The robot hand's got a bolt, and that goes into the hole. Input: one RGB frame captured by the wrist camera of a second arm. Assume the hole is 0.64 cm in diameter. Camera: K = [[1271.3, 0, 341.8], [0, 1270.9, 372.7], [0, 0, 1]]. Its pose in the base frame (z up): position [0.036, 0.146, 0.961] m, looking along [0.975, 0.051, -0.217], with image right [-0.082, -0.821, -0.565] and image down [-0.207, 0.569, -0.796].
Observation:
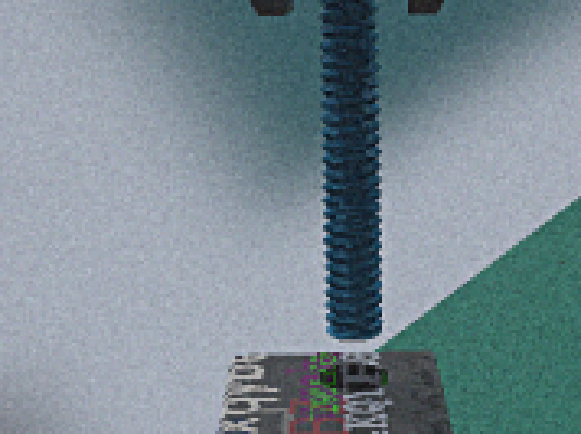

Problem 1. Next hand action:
It's lined up and straight, so push it straight in.
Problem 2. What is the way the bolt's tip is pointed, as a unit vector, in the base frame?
[0.16, 0.53, -0.83]
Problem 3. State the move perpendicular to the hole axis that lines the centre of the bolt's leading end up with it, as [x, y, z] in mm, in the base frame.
[0.0, 0.0, 0.0]
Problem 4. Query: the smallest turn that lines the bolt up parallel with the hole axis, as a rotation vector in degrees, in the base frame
[0, 0, 0]
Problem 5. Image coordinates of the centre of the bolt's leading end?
[354, 332]
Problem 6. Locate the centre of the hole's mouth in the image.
[354, 377]
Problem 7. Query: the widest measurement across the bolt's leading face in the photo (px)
56 px
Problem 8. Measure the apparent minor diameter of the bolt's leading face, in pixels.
19 px
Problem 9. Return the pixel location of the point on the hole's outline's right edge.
[391, 376]
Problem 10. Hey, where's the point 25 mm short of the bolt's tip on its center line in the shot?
[349, 32]
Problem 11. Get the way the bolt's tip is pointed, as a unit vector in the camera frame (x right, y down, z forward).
[0.02, 0.93, 0.37]
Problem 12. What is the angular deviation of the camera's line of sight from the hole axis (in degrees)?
68°
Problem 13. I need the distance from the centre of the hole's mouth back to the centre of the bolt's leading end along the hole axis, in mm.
4.1 mm
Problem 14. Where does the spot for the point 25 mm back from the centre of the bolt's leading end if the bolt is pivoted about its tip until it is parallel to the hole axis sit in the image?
[349, 32]
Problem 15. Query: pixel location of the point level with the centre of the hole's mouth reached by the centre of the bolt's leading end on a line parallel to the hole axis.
[355, 376]
